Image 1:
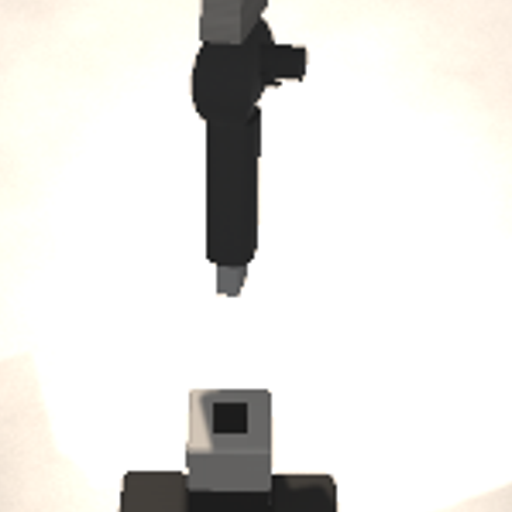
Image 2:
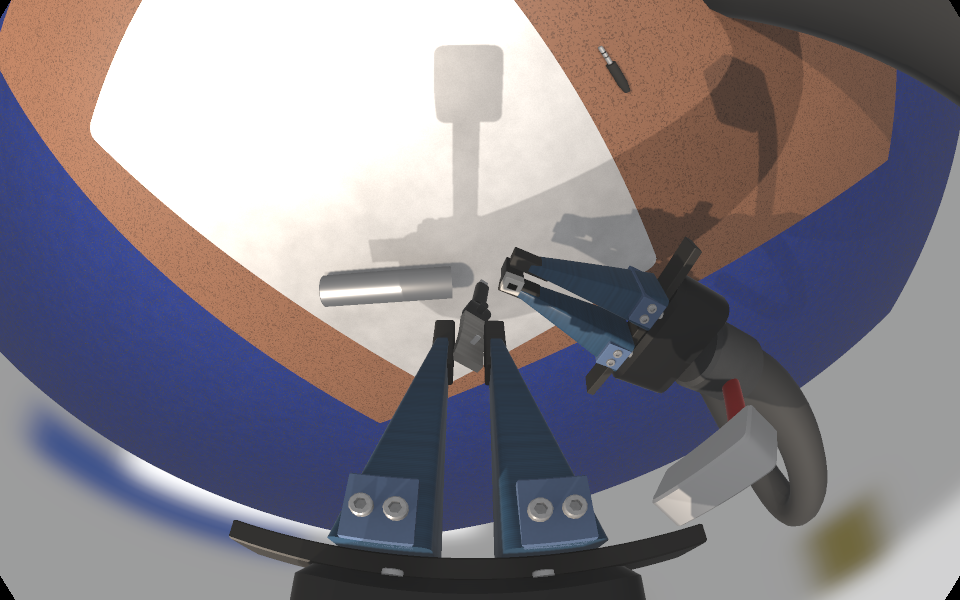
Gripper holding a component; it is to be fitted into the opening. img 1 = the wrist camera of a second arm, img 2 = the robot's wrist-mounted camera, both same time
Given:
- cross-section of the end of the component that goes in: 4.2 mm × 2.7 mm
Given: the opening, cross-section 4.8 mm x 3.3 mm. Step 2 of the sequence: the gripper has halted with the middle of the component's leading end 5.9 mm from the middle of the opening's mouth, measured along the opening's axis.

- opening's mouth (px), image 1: (230, 417)
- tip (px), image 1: (231, 287)
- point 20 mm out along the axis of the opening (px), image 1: (232, 266)
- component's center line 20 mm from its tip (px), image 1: (233, 132)
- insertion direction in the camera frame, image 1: [-0.02, 0.75, 0.66]
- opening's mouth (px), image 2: (512, 286)
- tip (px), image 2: (483, 282)
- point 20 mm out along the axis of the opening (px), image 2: (512, 308)
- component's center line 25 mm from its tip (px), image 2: (477, 310)
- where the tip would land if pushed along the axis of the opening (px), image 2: (483, 276)
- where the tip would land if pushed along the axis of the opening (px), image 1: (230, 327)
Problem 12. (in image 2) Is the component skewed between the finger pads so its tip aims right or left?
right
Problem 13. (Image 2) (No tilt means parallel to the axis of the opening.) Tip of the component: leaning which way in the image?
Right
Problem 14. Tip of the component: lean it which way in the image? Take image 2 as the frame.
Left
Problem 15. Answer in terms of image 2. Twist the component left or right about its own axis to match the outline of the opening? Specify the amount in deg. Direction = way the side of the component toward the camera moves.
Hard to tell from this view: probably between 25° left and 5° right. I'd look again from closer, or from another side.
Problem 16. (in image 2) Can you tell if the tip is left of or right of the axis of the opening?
left
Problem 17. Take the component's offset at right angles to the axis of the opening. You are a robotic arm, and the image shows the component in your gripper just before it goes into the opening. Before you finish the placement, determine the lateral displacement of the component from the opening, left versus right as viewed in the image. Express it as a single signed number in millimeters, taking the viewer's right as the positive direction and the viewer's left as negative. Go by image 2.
-15.5 mm
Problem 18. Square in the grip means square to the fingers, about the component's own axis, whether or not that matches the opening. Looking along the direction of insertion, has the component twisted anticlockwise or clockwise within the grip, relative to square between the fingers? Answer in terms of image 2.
clockwise
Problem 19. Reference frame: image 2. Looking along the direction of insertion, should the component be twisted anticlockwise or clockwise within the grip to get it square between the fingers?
anticlockwise
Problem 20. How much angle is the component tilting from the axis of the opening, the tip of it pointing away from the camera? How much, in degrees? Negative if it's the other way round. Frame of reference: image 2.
+1
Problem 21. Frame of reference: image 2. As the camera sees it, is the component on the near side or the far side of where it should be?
the near side
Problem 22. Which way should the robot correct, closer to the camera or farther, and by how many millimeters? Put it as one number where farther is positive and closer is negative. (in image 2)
+5.4 mm
